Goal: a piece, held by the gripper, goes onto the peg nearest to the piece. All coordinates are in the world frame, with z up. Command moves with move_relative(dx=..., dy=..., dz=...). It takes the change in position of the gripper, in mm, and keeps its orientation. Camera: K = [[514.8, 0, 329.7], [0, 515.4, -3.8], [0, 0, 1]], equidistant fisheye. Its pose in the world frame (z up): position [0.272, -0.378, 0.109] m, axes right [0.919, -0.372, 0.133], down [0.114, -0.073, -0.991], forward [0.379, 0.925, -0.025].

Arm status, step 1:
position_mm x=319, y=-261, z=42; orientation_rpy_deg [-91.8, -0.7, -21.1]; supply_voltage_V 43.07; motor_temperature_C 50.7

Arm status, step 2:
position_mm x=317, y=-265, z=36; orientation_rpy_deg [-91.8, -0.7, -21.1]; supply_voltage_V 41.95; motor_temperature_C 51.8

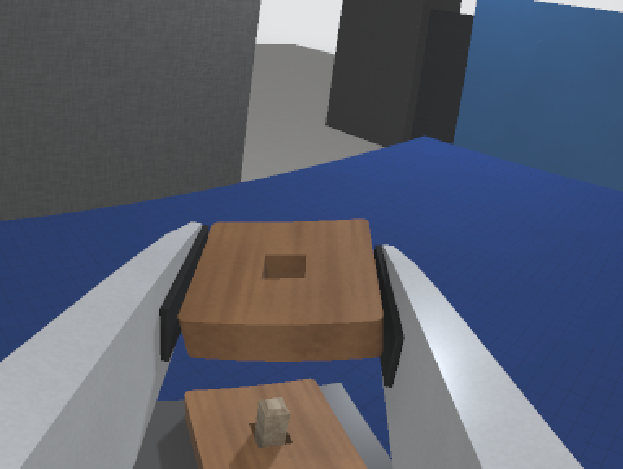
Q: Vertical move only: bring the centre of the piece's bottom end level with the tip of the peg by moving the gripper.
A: move_relative(dx=0, dy=0, dz=-35)
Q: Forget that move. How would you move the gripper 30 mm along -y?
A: move_relative(dx=0, dy=-30, dz=0)
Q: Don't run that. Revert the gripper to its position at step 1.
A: move_relative(dx=2, dy=4, dz=6)
